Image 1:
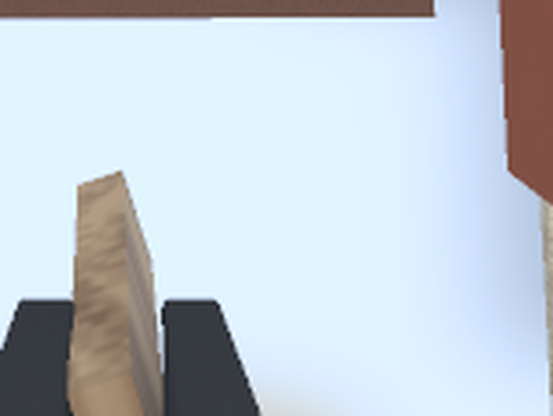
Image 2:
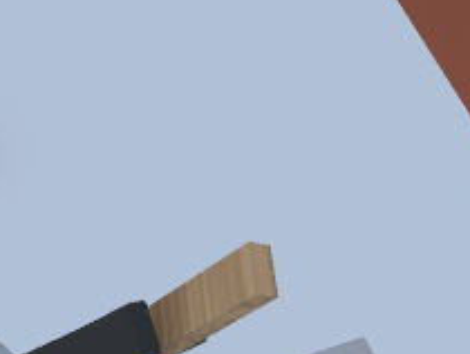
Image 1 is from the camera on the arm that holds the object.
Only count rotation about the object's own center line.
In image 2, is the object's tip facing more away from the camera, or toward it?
Toward

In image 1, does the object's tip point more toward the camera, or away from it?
Away

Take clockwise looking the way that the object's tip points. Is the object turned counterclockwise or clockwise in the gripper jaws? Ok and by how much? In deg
Counterclockwise, 18.0°

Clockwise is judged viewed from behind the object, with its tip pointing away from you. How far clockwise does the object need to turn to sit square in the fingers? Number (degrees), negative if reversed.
18.0
